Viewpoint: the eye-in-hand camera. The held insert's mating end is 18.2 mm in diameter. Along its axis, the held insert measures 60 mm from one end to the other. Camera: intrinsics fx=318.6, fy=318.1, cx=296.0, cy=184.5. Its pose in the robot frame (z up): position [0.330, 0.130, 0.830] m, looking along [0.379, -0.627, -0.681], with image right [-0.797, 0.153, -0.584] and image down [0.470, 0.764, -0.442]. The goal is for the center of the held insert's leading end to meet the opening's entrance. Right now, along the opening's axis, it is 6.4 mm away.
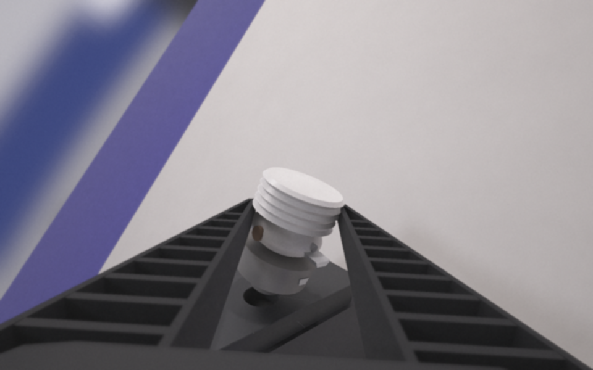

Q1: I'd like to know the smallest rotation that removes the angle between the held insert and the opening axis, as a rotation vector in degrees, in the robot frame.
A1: [-3, 13, 9]
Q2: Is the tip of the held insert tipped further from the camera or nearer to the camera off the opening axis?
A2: Further
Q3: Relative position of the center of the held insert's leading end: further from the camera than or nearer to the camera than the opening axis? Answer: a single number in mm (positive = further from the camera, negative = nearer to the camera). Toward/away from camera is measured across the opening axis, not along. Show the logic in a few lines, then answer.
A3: Tip at (265,284), opening at (261,295)
Gap along the axis ≈ 6.4 mm
Pushed straight in, it lands at (265,294)
Its miss has a component of 1.0 px further from the camera
Scale that way ≈ 1.09 px/mm
Offset = 1.0 / 1.09 = 0.9 mm
Answer: 0.9
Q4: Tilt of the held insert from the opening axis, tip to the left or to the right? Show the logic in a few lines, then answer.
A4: Tip at (265,284)
50 mm back along its center line: (298,202)
If it were straight, that would be at (270,196)
The difference has a component of 27.6 px to the right
At about 2.0 px/mm, that's 27.6 / 2.0 = 13.8 mm
Its rear end leans asin(13.8 / 50) = 16° that way, so its tip points to the left
Answer: Left
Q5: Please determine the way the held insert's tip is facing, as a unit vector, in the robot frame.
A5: [0.80, 0.47, -0.37]
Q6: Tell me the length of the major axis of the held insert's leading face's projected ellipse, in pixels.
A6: 32
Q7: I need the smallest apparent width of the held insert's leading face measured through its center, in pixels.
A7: 18
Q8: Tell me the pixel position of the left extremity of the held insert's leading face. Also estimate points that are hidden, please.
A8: (250,280)
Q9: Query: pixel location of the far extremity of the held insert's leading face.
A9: (266,275)
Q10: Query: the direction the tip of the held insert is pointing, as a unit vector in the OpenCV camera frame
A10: [-0.35, 0.90, 0.26]
